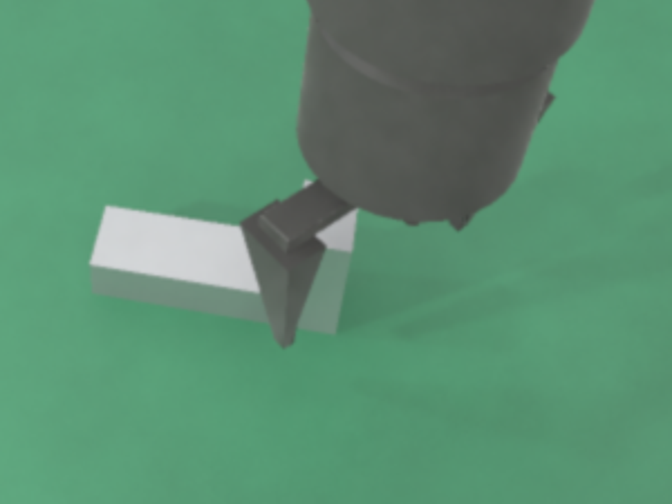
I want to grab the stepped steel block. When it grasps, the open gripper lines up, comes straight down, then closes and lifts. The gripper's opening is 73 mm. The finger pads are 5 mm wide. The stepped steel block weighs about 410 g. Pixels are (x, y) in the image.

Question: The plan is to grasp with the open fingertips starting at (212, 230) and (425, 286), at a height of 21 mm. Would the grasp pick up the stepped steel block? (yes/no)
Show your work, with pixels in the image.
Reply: Way in: clear.
The fingers overlap it by 28 mm from their tips.
Width at the pads: 17 mm
Once gripped, the pads press on it about 5° from head-on.
Weight: about 410 g
Center of mass: (244, 262), 25 mm horizontally from the middle of where it's gripped
The pads can hold that.
Answer: yes
